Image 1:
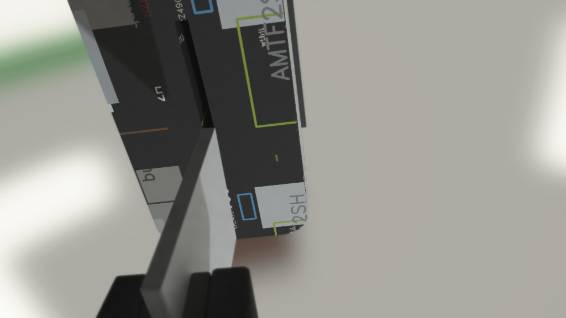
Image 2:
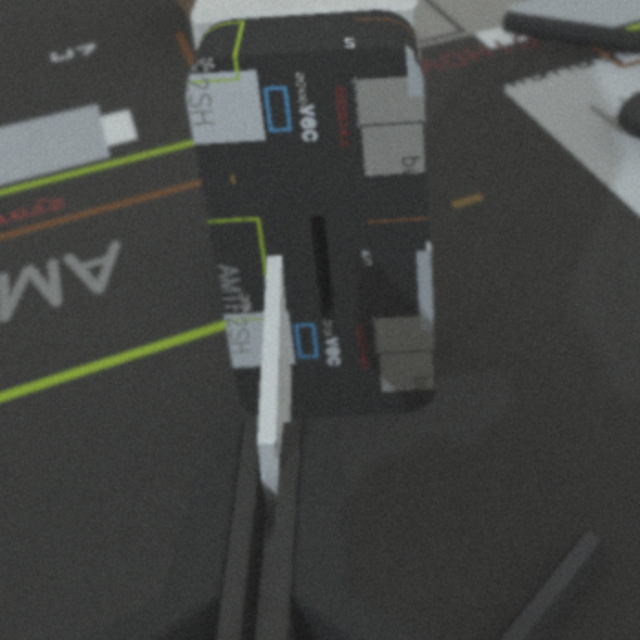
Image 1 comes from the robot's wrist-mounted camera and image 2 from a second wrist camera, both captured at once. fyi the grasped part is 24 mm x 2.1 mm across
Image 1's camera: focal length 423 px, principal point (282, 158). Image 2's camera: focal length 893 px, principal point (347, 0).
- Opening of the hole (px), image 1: (196, 80)
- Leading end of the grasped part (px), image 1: (220, 187)
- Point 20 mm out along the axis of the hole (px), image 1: (177, 128)
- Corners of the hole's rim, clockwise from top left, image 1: (174, 21), (187, 19), (215, 130), (203, 132)
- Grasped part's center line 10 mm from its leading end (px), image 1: (211, 226)
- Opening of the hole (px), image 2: (322, 269)
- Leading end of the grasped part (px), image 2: (279, 315)
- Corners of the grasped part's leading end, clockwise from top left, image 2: (267, 255), (281, 255), (290, 371), (277, 372)
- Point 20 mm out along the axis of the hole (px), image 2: (320, 355)
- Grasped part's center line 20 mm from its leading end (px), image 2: (276, 426)
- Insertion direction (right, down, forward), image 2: [0.00, -0.42, 0.91]
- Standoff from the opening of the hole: 22.4 mm
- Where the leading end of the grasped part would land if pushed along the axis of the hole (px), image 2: (288, 222)
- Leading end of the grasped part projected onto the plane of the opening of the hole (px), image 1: (231, 124)
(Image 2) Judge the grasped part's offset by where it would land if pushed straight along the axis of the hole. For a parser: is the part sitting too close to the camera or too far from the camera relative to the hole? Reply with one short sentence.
It is too close to the camera.
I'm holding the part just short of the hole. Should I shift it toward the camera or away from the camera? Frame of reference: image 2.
I should shift it away from the camera.
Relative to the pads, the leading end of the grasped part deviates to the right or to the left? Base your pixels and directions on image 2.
Left
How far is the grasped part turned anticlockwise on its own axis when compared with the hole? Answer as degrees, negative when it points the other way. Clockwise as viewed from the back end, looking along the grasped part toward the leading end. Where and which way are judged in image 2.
-2
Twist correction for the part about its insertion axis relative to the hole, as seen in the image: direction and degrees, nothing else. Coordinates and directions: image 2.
counterclockwise 2°
